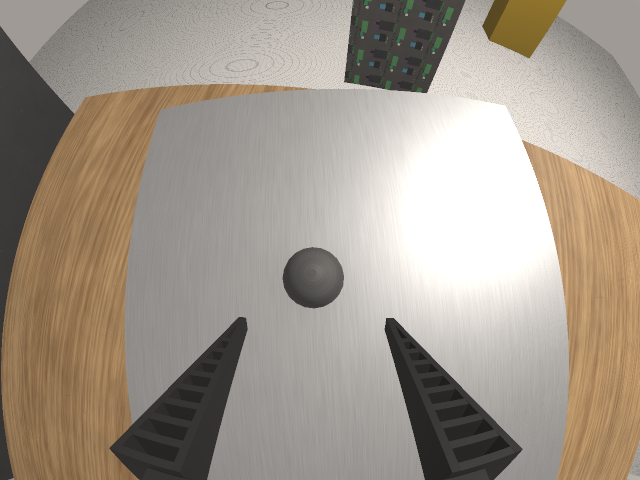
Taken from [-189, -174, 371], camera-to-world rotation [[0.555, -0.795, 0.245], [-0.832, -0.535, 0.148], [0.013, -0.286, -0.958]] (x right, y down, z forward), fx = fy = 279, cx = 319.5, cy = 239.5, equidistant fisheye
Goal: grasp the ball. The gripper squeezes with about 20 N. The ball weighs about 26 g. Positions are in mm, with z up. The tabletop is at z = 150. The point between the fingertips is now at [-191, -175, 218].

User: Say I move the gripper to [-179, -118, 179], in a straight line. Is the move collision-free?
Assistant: No
